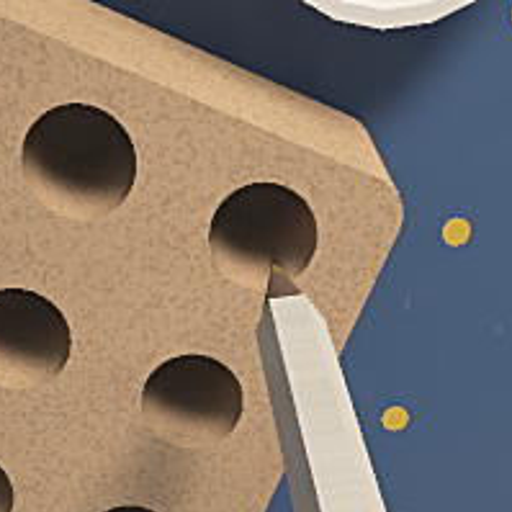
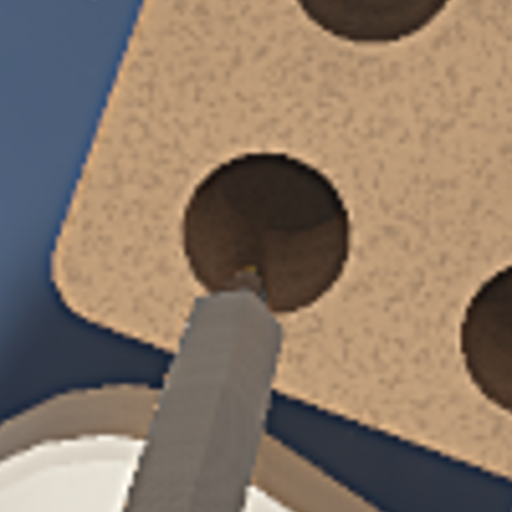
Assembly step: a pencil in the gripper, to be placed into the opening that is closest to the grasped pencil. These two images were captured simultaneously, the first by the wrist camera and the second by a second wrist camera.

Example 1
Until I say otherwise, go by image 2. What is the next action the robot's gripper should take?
It's lined up and straight, so slide it straight in.
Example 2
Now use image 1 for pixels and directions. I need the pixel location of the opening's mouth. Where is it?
(263, 237)
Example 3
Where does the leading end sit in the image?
(274, 267)
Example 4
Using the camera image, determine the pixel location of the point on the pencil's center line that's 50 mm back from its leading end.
(319, 436)
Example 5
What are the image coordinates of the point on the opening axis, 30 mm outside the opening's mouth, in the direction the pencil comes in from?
(285, 321)
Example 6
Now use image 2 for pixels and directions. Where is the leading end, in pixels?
(251, 270)
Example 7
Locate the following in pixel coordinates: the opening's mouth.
(266, 234)
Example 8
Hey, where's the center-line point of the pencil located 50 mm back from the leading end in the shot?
(195, 463)
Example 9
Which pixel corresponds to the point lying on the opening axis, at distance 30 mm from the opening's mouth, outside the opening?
(238, 331)
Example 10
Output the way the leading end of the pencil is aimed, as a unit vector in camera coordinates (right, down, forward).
[0.11, -0.27, 0.96]
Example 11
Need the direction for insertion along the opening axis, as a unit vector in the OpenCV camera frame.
[0.11, -0.27, 0.96]
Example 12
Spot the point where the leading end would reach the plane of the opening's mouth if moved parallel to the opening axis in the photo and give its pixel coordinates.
(261, 234)
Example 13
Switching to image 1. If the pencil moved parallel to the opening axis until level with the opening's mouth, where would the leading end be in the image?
(266, 237)
